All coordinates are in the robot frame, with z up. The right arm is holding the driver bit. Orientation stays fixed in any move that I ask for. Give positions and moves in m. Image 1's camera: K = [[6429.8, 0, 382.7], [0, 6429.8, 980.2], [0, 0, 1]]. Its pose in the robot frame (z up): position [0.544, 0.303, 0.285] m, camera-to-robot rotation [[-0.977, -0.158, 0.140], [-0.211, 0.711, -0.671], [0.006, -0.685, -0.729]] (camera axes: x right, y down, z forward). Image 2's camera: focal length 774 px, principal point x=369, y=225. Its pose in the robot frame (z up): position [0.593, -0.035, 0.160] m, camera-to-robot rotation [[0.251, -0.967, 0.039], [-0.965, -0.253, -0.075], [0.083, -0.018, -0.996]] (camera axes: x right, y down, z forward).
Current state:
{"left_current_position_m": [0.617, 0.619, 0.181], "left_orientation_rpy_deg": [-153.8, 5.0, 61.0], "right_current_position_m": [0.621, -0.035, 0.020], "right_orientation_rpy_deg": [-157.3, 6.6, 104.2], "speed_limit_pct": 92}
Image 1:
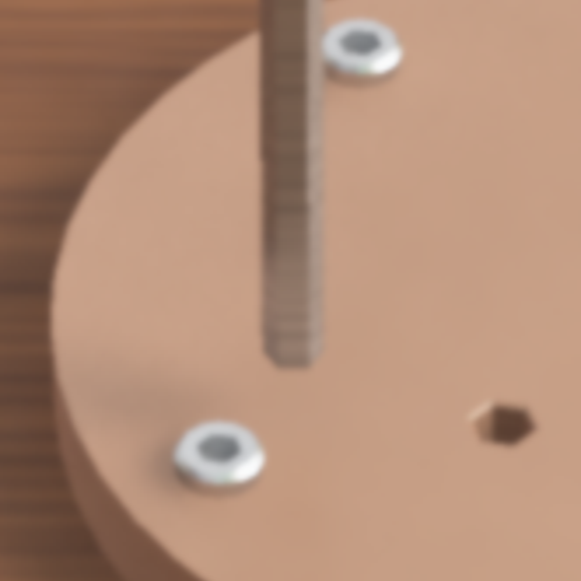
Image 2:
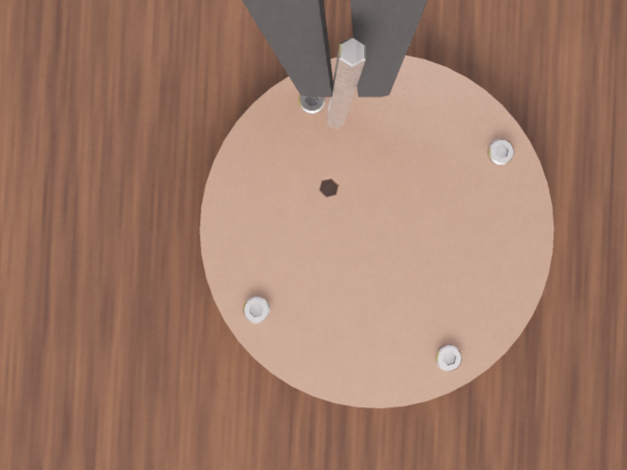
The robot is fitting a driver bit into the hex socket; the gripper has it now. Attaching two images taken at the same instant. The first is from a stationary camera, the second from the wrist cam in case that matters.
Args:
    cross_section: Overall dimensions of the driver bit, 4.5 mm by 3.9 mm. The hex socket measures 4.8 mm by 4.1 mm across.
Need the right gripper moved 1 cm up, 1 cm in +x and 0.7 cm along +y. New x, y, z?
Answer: [0.631, -0.028, 0.030]

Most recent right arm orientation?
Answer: [-157.3, 6.6, 104.2]
